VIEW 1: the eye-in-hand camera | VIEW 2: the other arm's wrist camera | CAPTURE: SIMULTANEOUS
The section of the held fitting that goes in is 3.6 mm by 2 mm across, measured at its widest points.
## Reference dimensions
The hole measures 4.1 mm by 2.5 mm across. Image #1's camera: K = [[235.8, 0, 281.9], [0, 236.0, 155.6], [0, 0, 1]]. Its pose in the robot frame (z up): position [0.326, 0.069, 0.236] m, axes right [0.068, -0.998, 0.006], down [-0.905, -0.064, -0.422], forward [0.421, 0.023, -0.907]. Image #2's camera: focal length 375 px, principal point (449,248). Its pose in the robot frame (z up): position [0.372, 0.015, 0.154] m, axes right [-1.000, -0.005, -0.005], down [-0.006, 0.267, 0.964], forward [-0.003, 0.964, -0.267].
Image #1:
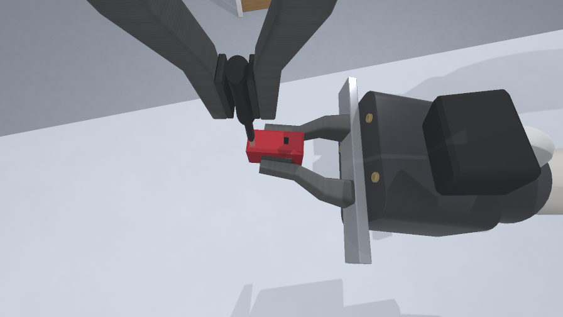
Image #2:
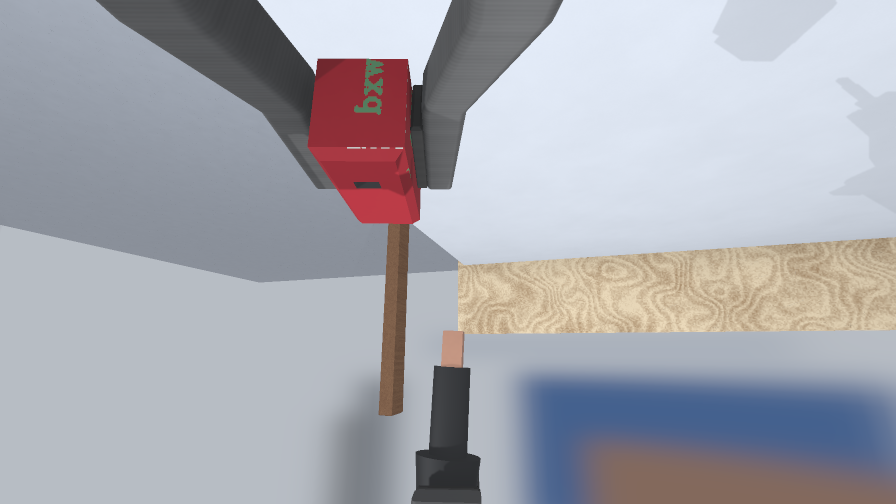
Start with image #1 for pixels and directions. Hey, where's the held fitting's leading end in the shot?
(252,142)

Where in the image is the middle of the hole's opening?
(286,140)

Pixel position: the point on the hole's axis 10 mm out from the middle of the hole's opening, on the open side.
(286,130)

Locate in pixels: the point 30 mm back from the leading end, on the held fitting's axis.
(241,91)

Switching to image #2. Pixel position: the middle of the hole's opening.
(367,185)

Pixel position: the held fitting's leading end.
(453,331)

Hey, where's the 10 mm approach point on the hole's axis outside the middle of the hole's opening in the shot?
(363,245)

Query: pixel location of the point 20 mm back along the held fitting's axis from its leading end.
(447,454)

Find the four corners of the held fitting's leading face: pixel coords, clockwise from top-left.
(443,330), (462,331), (464,331), (445,330)

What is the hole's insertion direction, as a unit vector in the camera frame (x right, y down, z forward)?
[0.00, -0.97, 0.26]

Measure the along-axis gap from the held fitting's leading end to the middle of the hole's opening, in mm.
22 mm

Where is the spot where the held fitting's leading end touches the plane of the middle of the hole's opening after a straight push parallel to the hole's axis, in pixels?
(454,214)

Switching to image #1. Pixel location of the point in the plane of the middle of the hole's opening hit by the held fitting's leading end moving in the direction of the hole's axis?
(257,164)

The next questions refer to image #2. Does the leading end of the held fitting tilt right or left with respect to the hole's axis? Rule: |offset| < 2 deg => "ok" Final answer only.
Right

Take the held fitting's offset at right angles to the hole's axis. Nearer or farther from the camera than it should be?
farther

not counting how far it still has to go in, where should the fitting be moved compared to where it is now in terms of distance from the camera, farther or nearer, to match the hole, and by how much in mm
nearer, 12 mm

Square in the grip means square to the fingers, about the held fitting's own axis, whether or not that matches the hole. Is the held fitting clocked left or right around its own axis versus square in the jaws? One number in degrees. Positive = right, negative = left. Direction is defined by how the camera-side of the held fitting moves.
-9

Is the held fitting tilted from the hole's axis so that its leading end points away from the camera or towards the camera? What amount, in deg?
0 deg

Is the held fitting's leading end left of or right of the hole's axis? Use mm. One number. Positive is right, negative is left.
15

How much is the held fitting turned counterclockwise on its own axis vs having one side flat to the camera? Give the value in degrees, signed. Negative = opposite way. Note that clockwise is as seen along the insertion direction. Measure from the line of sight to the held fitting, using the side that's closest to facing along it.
11
